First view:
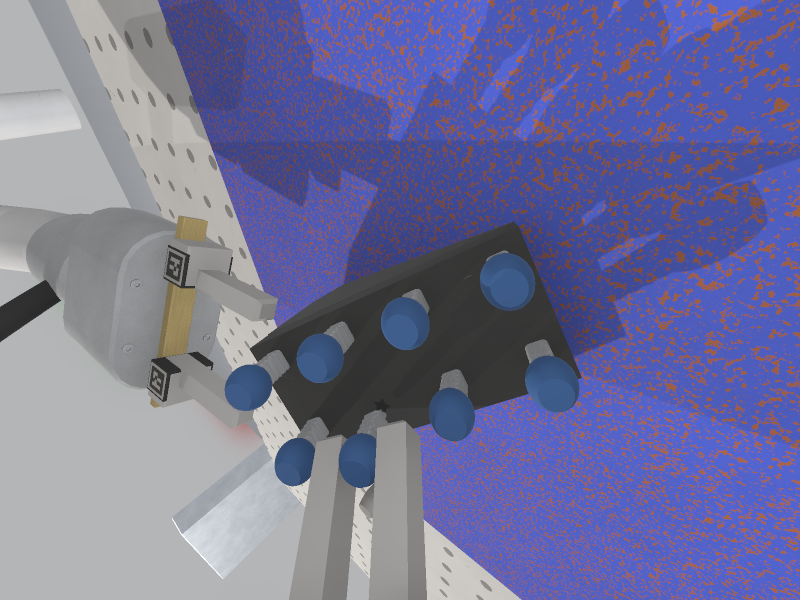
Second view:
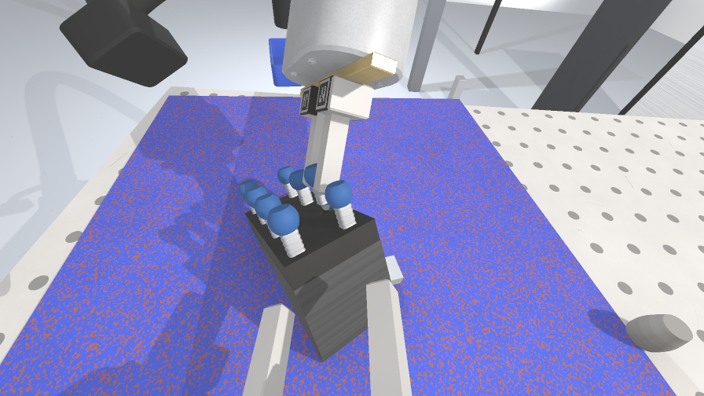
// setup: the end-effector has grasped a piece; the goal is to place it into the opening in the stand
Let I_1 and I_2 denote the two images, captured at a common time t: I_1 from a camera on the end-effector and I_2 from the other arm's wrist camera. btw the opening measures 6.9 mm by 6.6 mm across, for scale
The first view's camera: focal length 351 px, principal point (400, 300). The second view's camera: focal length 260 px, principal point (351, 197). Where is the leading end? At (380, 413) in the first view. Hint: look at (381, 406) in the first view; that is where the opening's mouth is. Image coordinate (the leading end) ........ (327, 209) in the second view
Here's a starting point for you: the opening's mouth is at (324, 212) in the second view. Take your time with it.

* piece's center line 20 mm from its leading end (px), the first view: (365, 449)
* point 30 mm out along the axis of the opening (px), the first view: (357, 463)
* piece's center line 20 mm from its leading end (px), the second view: (318, 181)
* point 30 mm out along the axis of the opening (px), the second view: (310, 169)
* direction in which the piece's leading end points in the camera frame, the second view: [0.25, 0.90, 0.35]
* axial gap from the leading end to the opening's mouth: 1.4 mm
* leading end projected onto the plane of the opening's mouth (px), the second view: (327, 211)
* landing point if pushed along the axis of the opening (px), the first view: (381, 410)

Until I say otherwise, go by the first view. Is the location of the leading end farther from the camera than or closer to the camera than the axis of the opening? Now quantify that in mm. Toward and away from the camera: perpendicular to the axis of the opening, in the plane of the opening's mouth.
2.0 mm farther
